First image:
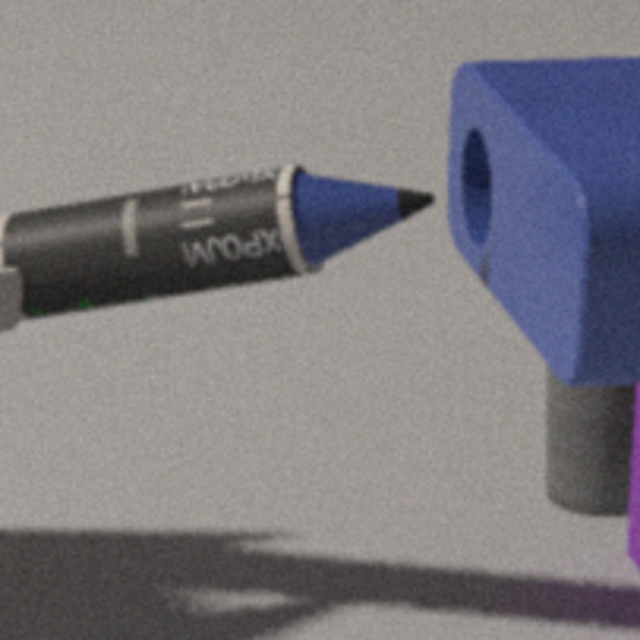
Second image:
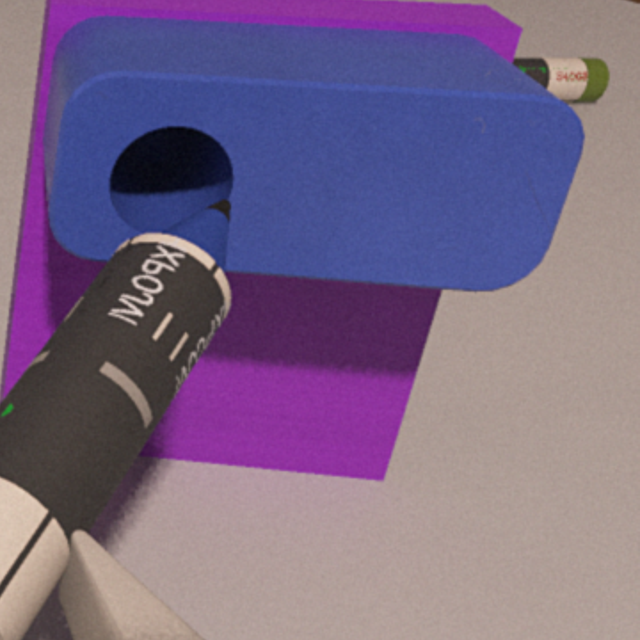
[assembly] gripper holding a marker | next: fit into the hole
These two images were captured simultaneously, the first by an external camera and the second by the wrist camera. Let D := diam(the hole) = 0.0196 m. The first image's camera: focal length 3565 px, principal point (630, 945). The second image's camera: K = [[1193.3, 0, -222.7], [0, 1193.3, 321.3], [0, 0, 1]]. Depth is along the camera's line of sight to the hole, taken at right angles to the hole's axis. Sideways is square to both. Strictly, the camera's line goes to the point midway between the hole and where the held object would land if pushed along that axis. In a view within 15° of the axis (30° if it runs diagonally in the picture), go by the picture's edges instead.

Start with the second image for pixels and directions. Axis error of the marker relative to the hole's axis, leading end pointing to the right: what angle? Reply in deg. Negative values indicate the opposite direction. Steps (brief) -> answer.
Leading end at (225, 204)
50 mm back along its center line: (85, 405)
If it were straight, that would be at (292, 360)
The difference has a component of 213.5 px to the left
At about 8.23 px/mm, that's 213.5 / 8.23 = 25.9 mm
Its tail end leans asin(25.9 / 50) = 31° that way, so its leading end points to the right
Answer: 31
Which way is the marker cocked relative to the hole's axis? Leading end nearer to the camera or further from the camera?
Nearer
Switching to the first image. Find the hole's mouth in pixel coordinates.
(476, 187)
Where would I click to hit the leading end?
(433, 198)
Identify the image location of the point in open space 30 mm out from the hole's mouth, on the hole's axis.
(301, 193)
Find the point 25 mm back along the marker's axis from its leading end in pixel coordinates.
(291, 222)
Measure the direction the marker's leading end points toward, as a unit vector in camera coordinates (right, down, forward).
[0.96, -0.11, -0.25]
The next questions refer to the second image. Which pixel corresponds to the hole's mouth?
(170, 183)
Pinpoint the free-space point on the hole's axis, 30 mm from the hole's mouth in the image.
(196, 258)
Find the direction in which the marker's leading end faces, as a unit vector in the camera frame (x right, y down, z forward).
[0.58, -0.59, 0.56]
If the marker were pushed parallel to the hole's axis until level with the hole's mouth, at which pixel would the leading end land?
(215, 182)
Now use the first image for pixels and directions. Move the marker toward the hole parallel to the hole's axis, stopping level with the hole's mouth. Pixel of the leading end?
(488, 196)
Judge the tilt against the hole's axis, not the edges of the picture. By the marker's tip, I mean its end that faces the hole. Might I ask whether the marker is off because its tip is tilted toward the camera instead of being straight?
Yes
